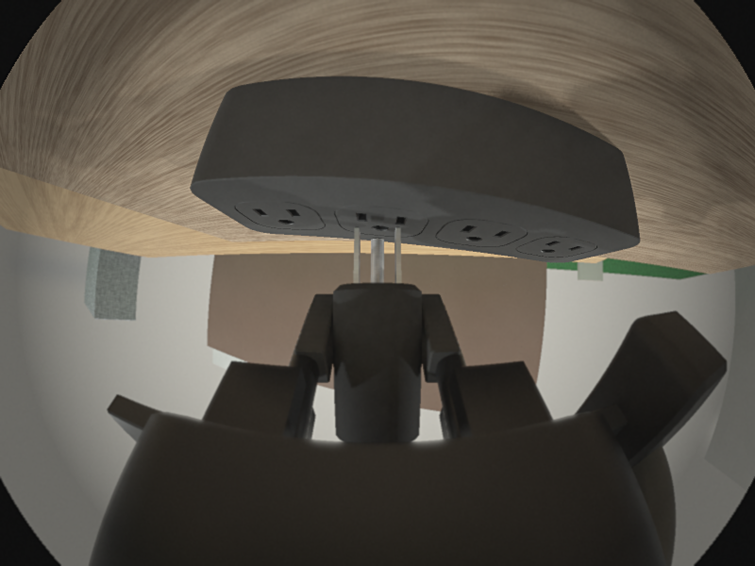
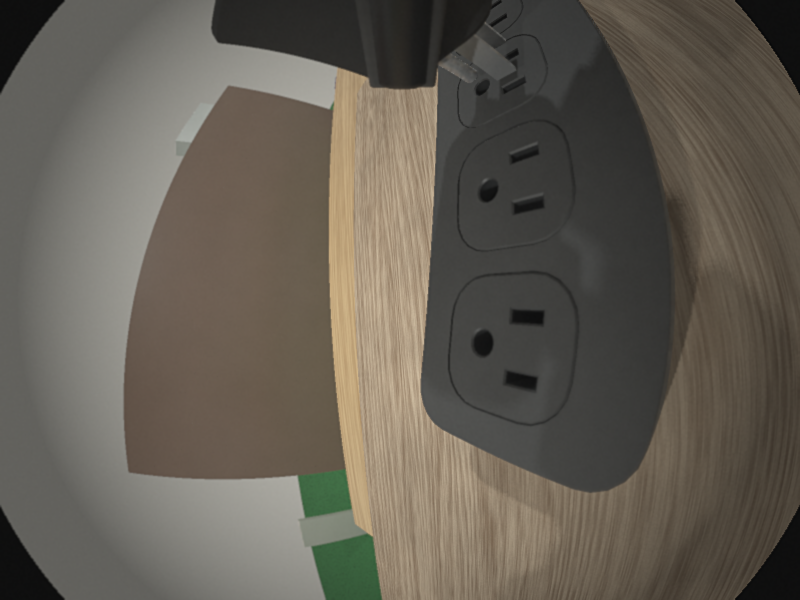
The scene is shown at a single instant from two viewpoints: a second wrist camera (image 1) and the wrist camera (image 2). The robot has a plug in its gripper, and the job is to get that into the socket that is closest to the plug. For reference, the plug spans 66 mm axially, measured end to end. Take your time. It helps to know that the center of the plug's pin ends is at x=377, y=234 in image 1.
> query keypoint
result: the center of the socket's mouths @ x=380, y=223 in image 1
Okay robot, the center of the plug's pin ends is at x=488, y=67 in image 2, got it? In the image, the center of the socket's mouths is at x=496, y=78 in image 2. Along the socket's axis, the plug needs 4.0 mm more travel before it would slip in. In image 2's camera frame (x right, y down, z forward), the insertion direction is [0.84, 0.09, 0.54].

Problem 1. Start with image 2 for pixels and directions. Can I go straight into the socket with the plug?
Not yet. Tilt the plug's tail end 5° further from the camera, pivoting on its tip. Move the plug 1.0 mm to the left. Then push it straight in.
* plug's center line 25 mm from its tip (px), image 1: x=377, y=308
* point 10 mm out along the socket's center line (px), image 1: x=378, y=252
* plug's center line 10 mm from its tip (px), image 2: x=462, y=49
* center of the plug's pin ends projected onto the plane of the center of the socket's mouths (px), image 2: x=497, y=75
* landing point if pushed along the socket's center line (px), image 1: x=378, y=222
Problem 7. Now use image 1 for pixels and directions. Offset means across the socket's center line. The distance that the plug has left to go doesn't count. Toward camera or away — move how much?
0.6 mm away from the camera.
